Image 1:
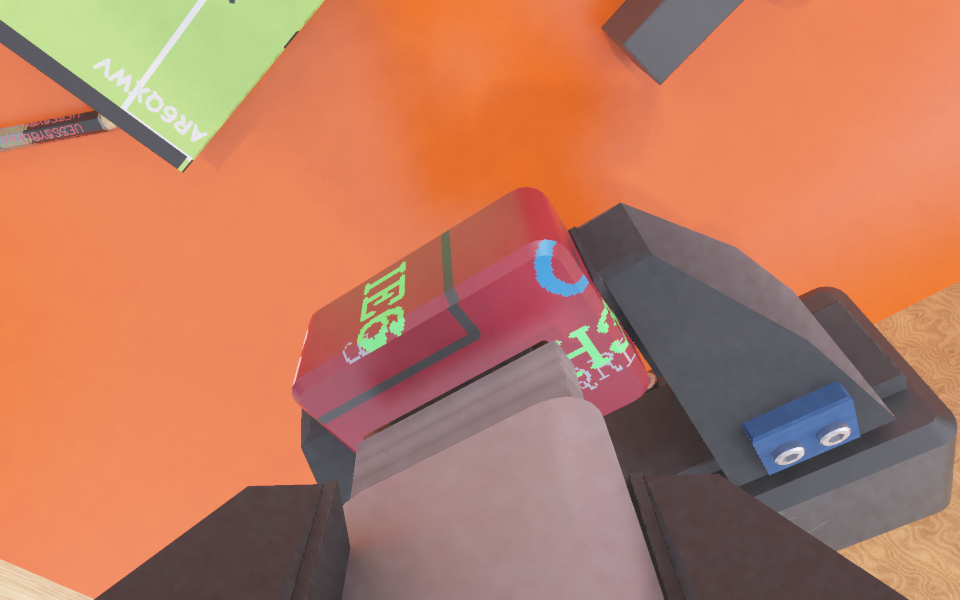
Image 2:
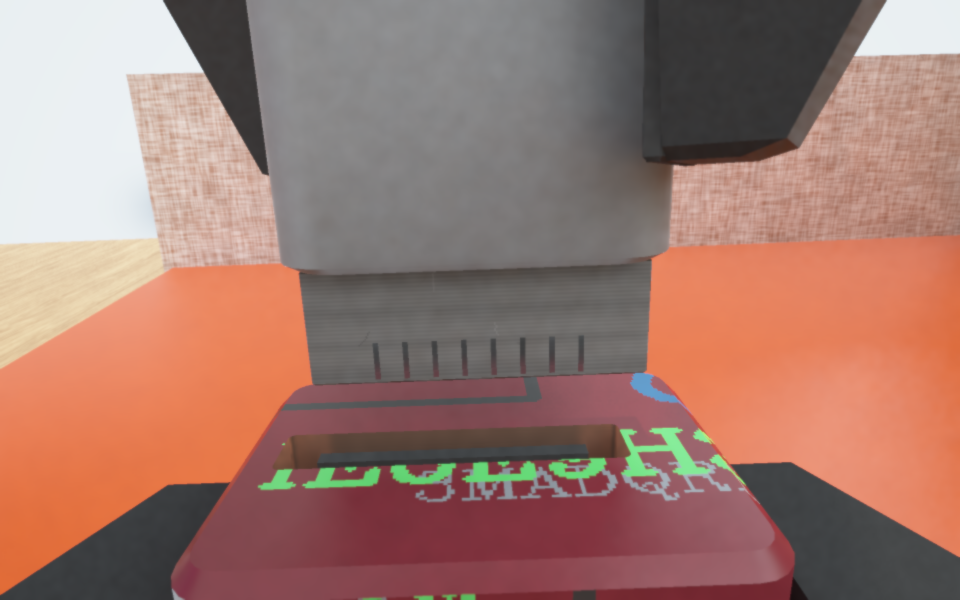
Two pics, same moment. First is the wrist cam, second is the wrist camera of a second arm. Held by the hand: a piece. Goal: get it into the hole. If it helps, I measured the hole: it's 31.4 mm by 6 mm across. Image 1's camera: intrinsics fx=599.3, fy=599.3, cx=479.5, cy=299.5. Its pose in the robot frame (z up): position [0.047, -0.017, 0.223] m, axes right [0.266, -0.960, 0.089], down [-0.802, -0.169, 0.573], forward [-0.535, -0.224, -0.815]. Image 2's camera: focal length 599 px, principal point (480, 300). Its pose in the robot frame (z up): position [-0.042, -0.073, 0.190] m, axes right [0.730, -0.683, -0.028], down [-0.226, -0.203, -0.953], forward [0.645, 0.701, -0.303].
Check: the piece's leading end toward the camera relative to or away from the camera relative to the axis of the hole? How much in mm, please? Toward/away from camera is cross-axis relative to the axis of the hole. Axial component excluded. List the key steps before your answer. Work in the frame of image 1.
Image 1: leading end at (461, 405), hole at (460, 402)
Image 2: leading end at (479, 368), hole at (452, 445)
Let g be the gap along the axis, d the offset away from image 1's camera, and s the offset to the right in image 1
s ≈ 0.1 mm
In image 1 it looks 0.3 mm out along the axis: 0.7 g + 0.72 d = 0.3
In image 2 it looks 7.0 mm out along the axis: 0.86 g - 0.42 d - 0.28 s = 7.0
Solving: g = 5.7 mm, d = -5.1 mm
Final answer: Toward, 5.1 mm
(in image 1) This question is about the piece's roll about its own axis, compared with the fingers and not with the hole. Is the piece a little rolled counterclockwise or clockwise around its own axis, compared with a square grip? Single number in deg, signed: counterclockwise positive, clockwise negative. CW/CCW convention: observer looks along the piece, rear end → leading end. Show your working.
Across its leading end, its midline runs from (368, 453) to (564, 351)
Square in the fingers, that would run from (343, 413) to (577, 397)
So it's rolled about 31° counterclockwise
Final answer: 31
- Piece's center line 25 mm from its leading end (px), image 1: (474, 588)
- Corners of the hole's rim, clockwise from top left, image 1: (360, 437), (545, 338), (566, 366), (385, 459)
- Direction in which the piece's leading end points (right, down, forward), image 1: [-0.07, -0.56, 0.82]
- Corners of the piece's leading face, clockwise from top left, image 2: (324, 364), (632, 352), (647, 373), (311, 386)
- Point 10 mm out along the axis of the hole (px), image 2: (447, 343)
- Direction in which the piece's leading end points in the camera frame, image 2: [0.03, 0.96, 0.28]
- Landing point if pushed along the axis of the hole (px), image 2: (481, 422)
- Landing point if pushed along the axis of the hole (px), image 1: (459, 376)
